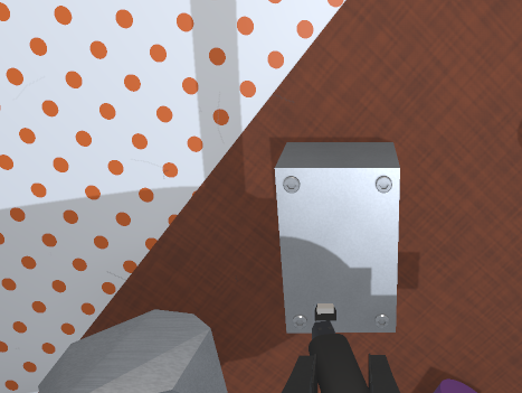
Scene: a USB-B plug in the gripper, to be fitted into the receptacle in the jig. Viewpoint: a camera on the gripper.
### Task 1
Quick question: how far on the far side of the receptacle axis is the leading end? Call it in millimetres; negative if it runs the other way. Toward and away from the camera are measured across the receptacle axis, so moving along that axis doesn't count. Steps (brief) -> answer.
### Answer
Leading end at x=322, y=330, receptacle at x=325, y=312
Gap along the axis ≈ 13.0 mm
Pushed straight in, it lands at x=324, y=313
Its miss has a component of 1.3 px further from the camera
Scale that way ≈ 2.31 px/mm
Offset = 1.3 / 2.31 = 0.6 mm
=> +0.6
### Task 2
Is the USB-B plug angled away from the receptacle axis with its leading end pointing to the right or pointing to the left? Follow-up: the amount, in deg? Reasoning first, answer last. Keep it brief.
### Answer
Leading end at x=322, y=330
30 mm back along its center line: x=338, y=373
If it were straight, that would be at x=317, y=376
The difference has a component of 20.0 px to the right
At about 3.14 px/mm, that's 20.0 / 3.14 = 6.4 mm
Its back end leans asin(6.4 / 30) = 12° that way, so its leading end points to the left
=> left, 12 degrees
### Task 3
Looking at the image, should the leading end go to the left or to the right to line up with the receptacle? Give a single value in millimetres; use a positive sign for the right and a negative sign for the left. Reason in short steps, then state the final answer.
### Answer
Leading end at x=322, y=330, receptacle at x=325, y=312
Gap along the axis ≈ 13.0 mm
Pushed straight in, it lands at x=324, y=313
Its miss has a component of 1.2 px to the left
Scale that way ≈ 2.62 px/mm
Offset = 1.2 / 2.62 = 0.5 mm
=> +0.5
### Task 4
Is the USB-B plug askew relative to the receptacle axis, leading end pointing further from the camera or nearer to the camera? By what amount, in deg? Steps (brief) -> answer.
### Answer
Leading end at x=322, y=330
30 mm back along its center line: x=338, y=373
If it were straight, that would be at x=317, y=376
The difference has a component of 3.6 px nearer to the camera
At about 2.62 px/mm, that's 3.6 / 2.62 = 1.4 mm
Its back end leans asin(1.4 / 30) = 3° that way, so its leading end points further from the camera
=> further, 3 degrees
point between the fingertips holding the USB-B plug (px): x=342, y=371
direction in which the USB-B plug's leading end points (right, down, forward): [-0.24, -0.44, 0.87]
